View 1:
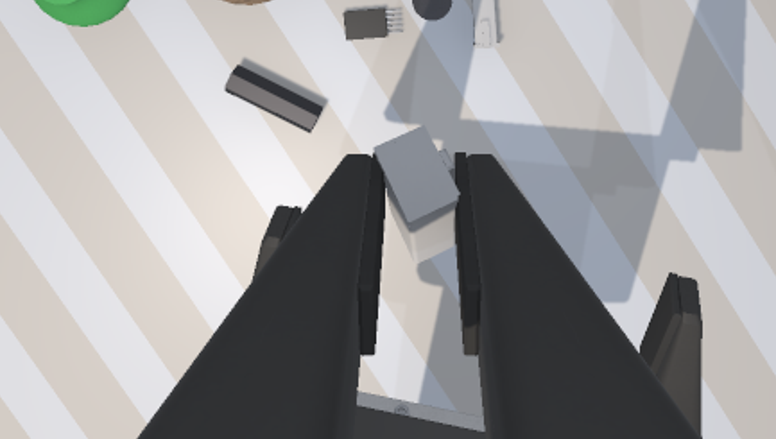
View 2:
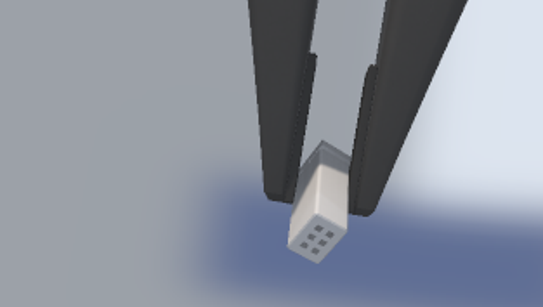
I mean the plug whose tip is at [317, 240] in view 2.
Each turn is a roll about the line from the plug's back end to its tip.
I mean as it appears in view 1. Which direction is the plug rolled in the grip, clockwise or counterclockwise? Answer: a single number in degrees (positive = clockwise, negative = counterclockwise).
-25
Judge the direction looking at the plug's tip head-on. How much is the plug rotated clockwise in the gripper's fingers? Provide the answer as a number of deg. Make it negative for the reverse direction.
25
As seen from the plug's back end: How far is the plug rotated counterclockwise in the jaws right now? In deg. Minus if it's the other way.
25
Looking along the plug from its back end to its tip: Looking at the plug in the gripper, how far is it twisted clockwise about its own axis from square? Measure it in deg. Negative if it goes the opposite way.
-25
